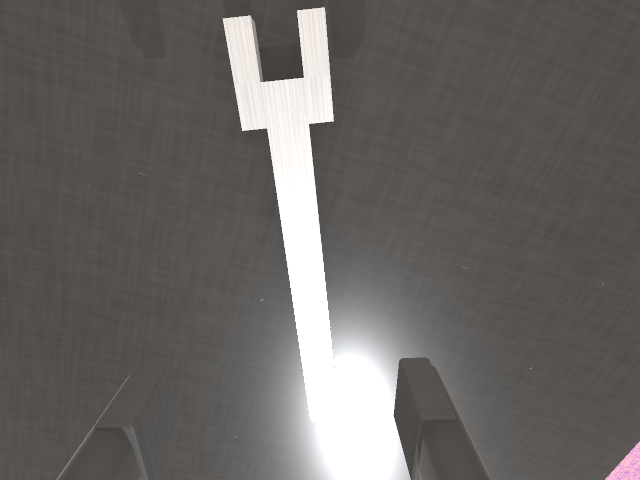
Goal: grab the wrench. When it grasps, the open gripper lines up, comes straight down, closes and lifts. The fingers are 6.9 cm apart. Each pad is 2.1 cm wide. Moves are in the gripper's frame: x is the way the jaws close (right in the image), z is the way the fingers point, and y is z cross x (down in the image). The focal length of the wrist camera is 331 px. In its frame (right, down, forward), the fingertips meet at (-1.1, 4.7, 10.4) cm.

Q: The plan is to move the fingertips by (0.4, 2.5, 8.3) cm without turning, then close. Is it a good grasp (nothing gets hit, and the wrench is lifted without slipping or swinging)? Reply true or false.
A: true

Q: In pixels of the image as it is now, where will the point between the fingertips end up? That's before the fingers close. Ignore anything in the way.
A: (305, 310)

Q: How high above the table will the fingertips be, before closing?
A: 0.5 cm
